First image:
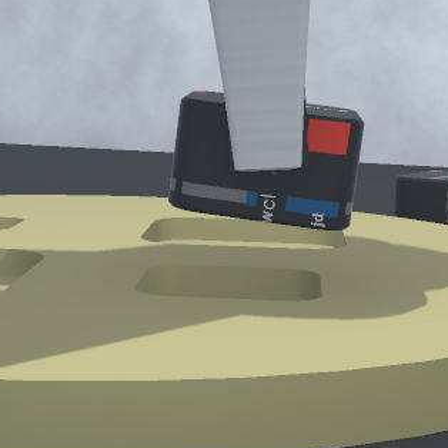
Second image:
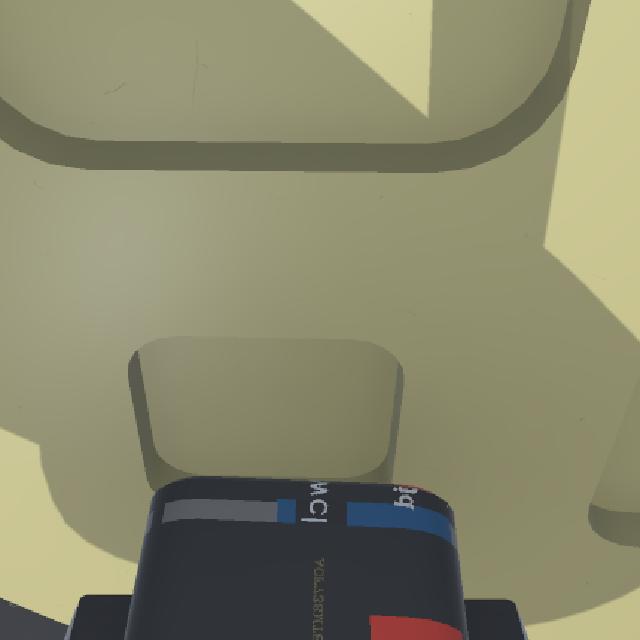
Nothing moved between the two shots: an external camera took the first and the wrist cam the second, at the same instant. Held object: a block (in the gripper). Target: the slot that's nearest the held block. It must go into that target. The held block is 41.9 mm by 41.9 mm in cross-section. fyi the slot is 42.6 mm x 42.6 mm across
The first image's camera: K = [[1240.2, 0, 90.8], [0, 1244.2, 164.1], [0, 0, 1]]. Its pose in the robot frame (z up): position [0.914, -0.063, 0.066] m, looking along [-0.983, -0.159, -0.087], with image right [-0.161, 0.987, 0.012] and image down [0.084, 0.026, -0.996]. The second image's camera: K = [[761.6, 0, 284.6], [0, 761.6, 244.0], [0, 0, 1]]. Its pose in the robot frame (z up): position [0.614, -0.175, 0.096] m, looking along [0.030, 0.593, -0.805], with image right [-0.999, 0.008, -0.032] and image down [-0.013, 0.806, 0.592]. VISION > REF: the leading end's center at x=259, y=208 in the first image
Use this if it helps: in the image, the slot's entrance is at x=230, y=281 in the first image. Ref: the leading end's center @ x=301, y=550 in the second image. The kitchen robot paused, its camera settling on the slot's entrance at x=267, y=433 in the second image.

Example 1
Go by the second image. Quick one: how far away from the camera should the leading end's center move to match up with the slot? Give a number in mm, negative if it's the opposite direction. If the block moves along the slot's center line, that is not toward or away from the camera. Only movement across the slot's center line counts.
-6.0
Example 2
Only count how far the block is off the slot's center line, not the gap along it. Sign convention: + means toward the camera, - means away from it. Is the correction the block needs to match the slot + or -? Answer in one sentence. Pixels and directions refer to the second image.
The correction is +.
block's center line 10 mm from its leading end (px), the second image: x=298, y=619
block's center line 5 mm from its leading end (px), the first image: x=261, y=187
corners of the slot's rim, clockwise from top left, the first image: x=151, y=263, x=319, y=269, x=323, y=302, x=129, y=294
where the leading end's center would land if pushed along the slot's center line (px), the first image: x=257, y=278
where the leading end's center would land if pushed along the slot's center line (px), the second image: x=302, y=458
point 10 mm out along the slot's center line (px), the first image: x=231, y=239
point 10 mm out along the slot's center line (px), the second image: x=263, y=484
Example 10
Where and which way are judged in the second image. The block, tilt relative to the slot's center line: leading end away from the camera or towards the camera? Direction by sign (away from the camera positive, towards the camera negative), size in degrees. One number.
-6
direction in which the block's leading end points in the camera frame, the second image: [0.05, -0.68, 0.74]
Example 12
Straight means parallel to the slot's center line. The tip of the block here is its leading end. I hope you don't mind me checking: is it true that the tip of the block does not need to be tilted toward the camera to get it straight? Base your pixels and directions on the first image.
No
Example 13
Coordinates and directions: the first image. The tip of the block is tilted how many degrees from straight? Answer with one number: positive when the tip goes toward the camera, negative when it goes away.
-2°
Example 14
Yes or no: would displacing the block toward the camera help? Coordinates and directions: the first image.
Yes
